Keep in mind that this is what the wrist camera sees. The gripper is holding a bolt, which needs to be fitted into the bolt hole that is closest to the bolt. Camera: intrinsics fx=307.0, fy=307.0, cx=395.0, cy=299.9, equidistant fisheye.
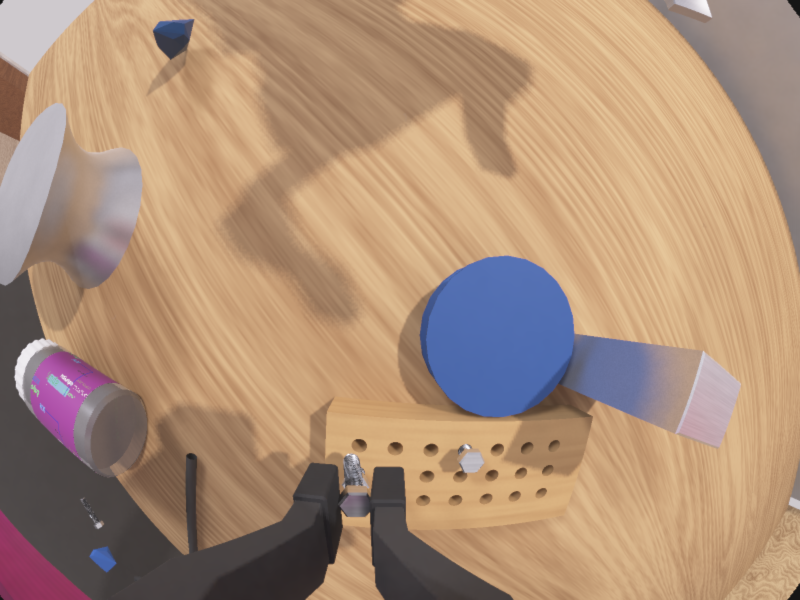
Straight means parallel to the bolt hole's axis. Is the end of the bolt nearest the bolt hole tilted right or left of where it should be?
left

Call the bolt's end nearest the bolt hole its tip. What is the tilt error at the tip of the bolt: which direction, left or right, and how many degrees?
Left, 8°

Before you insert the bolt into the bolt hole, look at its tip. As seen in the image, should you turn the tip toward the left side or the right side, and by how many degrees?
The right side, 8 degrees

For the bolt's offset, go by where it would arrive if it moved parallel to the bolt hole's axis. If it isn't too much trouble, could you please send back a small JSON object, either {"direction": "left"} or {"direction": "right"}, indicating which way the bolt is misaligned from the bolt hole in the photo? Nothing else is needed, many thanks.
{"direction": "left"}
